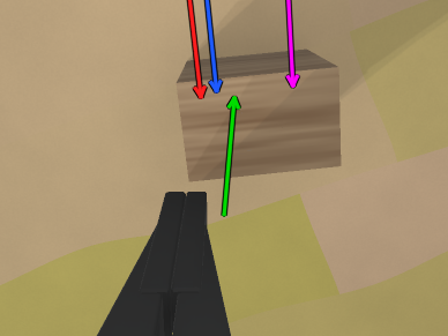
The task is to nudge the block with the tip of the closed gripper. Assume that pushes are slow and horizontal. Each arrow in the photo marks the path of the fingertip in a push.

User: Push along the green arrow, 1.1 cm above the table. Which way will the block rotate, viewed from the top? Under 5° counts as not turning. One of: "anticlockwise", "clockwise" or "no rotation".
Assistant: clockwise
